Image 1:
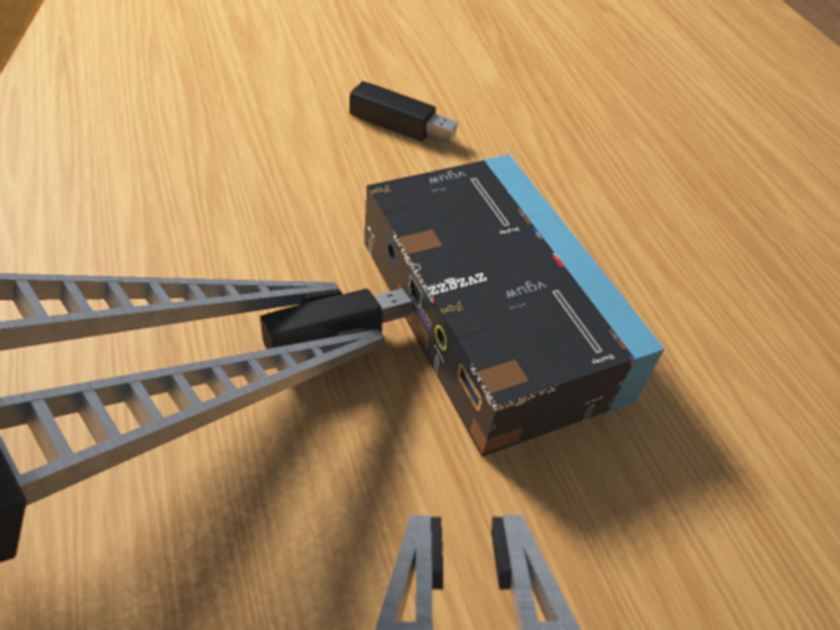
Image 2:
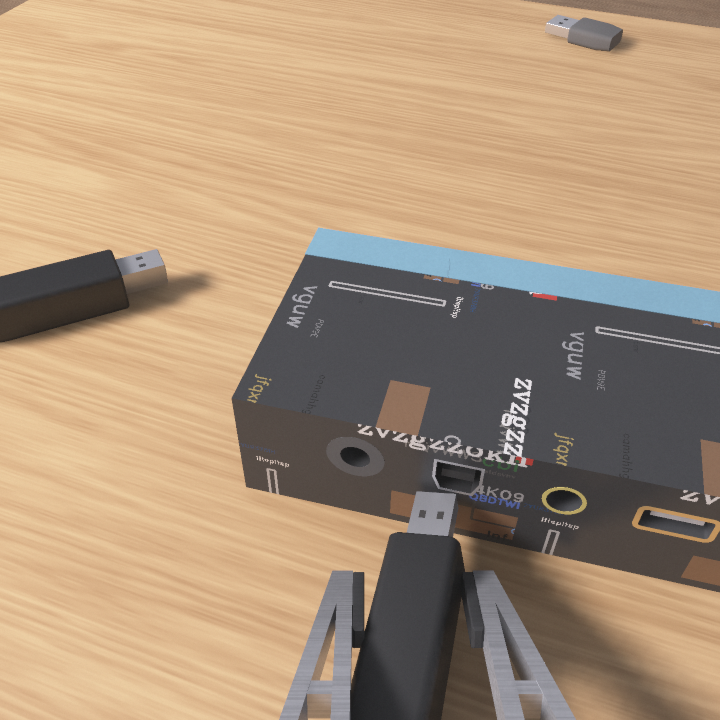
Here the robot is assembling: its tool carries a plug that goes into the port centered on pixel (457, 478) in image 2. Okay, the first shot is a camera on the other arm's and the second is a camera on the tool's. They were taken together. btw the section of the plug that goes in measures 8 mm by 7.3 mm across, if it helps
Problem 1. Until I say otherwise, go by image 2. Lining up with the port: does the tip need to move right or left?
Right
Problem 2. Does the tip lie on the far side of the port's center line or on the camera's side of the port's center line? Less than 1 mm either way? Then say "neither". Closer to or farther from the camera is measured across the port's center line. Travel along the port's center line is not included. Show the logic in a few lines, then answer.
Image 2: tip at (438, 503), port at (457, 478)
Image 1: tip at (407, 303), port at (415, 292)
Let g be the gap along the axis, d the offset away from image 2's camera, and s the offset to the right in image 2
s ≈ -2.5 mm
In image 2 it looks 5.7 mm out along the axis: 0.8 g + 0.6 d + 0.01 s = 5.7
In image 1 it looks 2.8 mm across the axis (down is positive): 0.59 d + 0.8 s = 2.8
Solving: g = 1.1 mm, d = 8.1 mm
=> Far side
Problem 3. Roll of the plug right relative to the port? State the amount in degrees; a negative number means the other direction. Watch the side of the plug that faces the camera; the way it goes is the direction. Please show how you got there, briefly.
Across its tip, its midline runs from (419, 502) to (458, 504)
Matched to the port, that would run from (419, 499) to (458, 507)
So it's rolled about 12° left
=> -12
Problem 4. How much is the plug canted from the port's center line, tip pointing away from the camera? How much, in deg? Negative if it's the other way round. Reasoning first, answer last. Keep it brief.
Tip at (438, 503)
30 mm back along its center line: (409, 639)
If it were straight, that would be at (407, 641)
The difference has a component of 3.0 px towards the camera
At about 2.6 px/mm, that's 3.0 / 2.6 = 1.2 mm
Its tail end leans asin(1.2 / 30) = 2° that way, so its tip points away from the camera
=> 2
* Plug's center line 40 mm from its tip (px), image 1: (295, 331)
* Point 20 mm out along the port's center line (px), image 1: (359, 307)
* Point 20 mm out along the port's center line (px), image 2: (438, 567)
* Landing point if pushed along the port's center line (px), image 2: (439, 499)
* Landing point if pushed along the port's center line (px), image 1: (409, 302)
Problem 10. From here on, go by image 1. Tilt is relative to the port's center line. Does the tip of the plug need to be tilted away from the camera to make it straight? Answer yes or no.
no
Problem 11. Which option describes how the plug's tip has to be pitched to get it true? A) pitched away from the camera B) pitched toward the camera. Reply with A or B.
B
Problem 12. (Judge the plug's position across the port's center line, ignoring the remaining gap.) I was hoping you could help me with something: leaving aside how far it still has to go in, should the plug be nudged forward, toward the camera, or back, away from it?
forward
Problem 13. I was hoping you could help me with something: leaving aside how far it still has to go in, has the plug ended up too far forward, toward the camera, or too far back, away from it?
back
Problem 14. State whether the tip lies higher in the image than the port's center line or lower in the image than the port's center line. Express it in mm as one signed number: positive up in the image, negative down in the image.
-2.7
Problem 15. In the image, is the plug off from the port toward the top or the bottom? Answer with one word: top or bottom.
bottom
